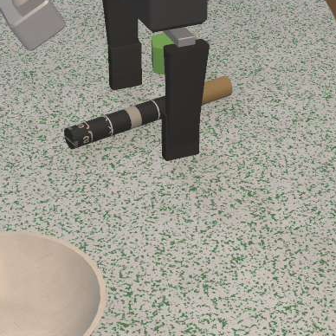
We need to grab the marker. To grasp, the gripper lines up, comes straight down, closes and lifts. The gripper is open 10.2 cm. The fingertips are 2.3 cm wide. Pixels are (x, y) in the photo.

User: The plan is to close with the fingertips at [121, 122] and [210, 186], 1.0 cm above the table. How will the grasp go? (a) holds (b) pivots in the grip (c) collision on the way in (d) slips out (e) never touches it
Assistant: c
